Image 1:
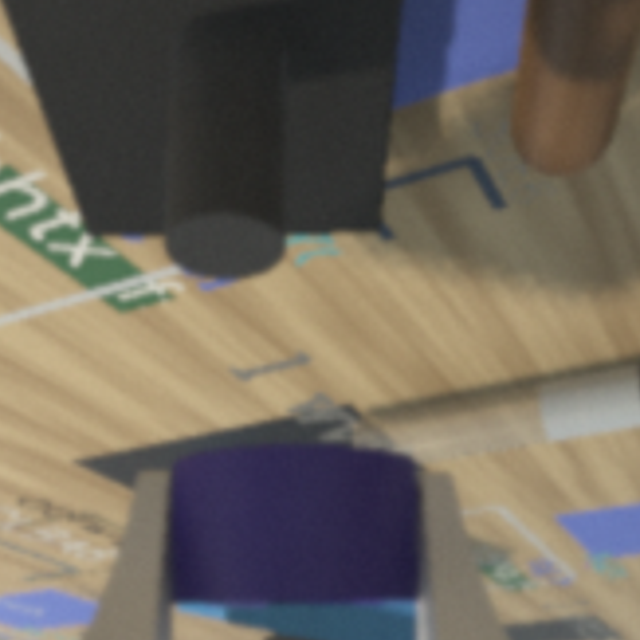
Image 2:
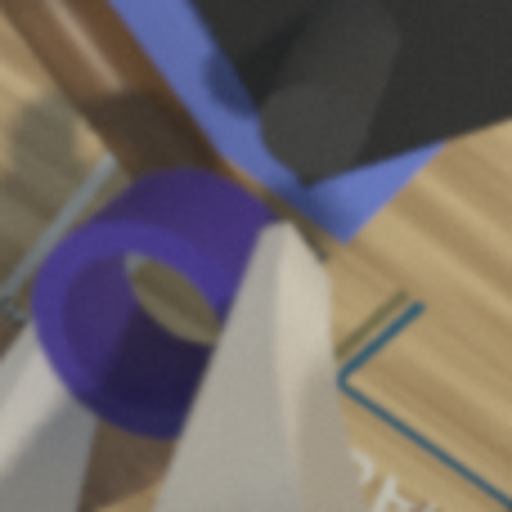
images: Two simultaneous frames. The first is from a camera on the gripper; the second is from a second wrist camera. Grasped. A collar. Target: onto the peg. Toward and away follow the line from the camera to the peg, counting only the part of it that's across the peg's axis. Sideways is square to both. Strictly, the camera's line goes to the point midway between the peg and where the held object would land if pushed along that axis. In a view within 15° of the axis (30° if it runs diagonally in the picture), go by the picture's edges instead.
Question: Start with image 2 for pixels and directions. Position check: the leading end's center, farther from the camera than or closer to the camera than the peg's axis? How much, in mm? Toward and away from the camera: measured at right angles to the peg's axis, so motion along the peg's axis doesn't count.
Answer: Farther, 6 mm
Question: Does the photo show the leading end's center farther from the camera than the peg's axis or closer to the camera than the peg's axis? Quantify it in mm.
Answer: Farther, 6 mm
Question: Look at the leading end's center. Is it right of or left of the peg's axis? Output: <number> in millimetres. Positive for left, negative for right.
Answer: +5
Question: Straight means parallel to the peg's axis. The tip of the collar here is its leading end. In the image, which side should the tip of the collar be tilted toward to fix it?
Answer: Left
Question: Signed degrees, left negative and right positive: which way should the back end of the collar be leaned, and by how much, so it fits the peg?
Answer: +9°
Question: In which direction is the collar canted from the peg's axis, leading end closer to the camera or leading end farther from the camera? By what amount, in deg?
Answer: Farther, 8°
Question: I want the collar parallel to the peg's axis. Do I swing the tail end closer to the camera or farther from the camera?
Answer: Farther
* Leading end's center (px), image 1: (294, 463)
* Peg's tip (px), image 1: (225, 249)
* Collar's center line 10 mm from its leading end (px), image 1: (295, 558)
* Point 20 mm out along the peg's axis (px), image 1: (222, 410)
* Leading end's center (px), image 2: (199, 272)
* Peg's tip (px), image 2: (309, 132)
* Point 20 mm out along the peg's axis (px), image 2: (269, 221)
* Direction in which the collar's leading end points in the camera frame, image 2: [0.28, -0.35, 0.89]
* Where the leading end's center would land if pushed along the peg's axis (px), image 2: (260, 151)
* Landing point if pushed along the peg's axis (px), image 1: (293, 247)
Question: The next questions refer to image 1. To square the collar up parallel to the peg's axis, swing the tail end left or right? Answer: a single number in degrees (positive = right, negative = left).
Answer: -1
